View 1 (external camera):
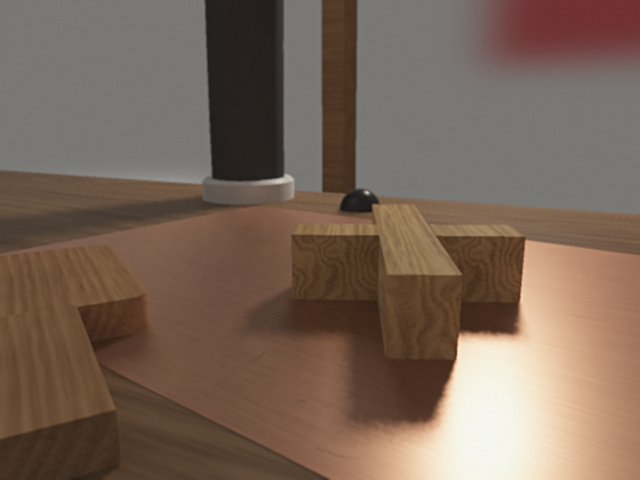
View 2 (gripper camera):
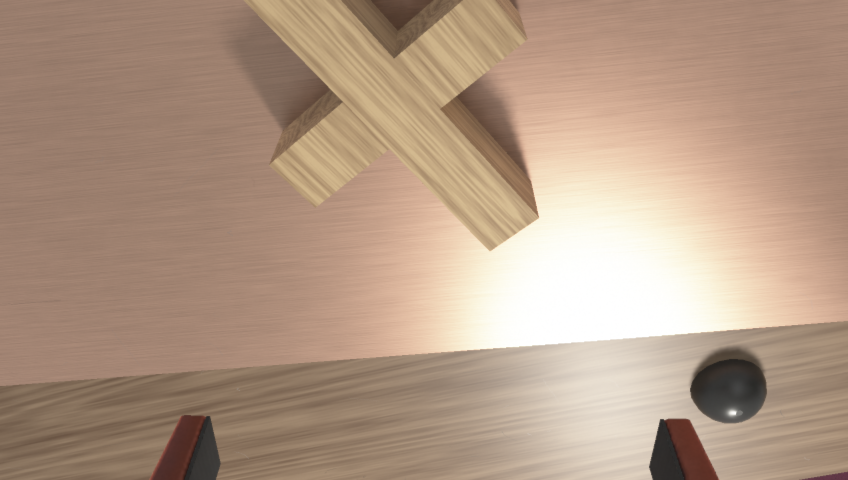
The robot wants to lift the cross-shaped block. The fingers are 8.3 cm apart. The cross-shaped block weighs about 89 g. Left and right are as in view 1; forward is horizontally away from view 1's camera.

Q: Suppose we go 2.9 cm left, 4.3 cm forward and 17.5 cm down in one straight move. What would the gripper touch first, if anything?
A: The cross-shaped block
